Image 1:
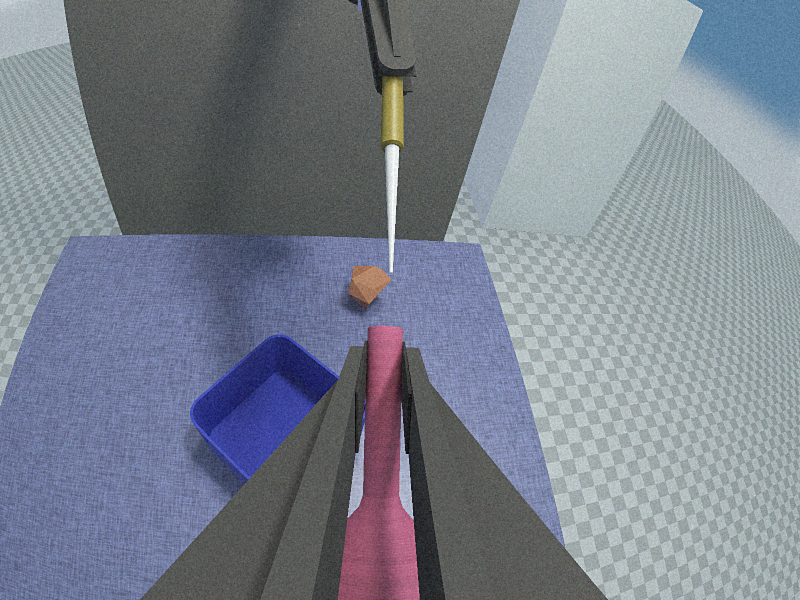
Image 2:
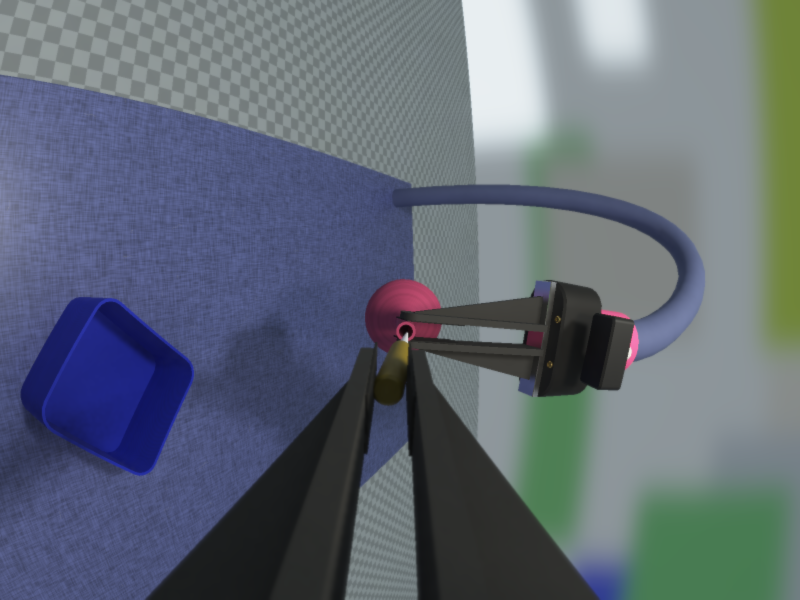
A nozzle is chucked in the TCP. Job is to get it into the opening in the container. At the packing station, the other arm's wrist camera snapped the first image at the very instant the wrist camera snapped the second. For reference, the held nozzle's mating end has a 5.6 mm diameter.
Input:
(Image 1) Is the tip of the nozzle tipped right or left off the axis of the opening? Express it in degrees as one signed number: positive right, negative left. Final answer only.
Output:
+1
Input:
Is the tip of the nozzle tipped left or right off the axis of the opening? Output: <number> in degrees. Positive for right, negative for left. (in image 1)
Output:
+1
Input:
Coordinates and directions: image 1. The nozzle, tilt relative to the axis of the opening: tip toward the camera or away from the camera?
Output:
toward
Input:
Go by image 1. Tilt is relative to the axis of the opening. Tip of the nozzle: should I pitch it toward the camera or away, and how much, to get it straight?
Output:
Away, 4°
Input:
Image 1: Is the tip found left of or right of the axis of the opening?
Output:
right
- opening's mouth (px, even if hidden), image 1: [385, 328]
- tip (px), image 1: [391, 272]
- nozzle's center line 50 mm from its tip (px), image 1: [392, 153]
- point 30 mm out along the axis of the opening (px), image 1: [387, 242]
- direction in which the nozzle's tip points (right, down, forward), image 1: [0.00, 0.95, -0.32]
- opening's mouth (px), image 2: [405, 331]
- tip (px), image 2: [406, 333]
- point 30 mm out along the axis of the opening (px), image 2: [407, 338]
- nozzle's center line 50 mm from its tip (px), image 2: [401, 349]
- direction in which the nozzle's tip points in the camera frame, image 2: [0.08, -0.05, 1.00]
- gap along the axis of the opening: 19 mm
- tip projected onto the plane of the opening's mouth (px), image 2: [406, 329]
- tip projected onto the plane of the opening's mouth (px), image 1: [389, 329]
